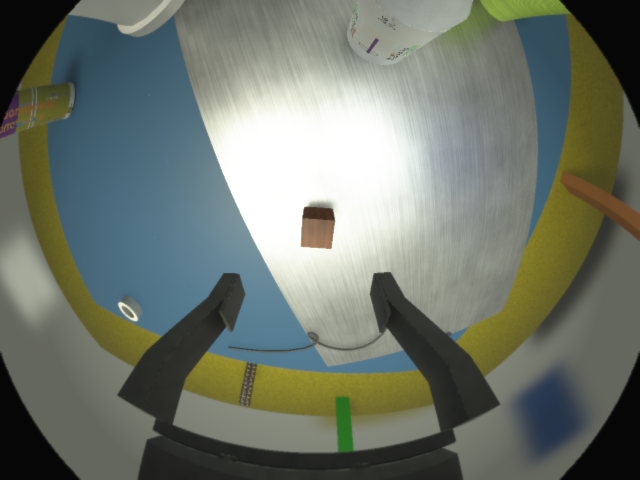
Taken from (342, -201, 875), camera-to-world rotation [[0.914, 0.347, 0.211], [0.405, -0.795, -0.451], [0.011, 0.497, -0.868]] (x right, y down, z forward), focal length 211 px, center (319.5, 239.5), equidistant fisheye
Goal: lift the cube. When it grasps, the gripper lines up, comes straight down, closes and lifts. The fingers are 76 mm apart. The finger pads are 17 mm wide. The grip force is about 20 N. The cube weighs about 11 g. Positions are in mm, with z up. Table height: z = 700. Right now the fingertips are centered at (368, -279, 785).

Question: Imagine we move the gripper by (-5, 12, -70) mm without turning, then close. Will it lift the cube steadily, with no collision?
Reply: Yes

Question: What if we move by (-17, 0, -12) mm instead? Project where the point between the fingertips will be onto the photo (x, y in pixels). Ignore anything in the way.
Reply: (281, 263)

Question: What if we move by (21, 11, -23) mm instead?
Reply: (343, 260)

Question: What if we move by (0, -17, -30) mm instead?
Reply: (298, 274)

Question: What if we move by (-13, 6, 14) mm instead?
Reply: (284, 288)
